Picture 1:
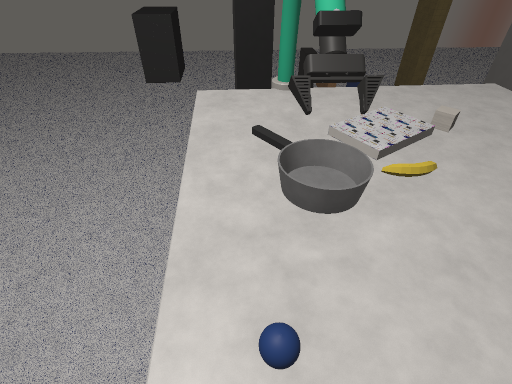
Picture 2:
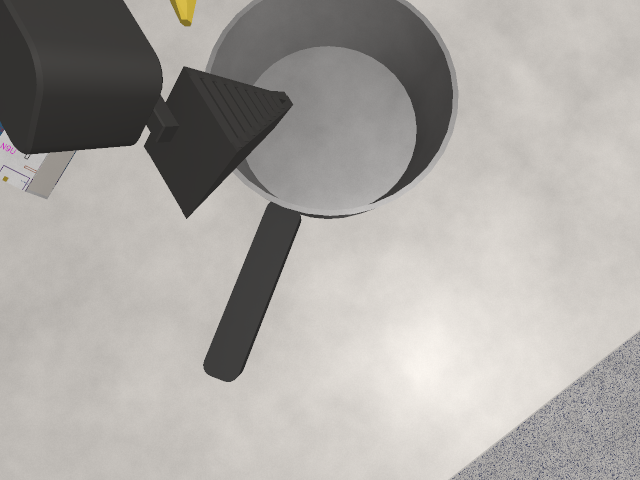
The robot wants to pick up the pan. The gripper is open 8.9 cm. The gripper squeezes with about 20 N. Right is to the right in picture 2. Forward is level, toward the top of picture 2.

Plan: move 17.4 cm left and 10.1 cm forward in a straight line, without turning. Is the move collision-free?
Yes.
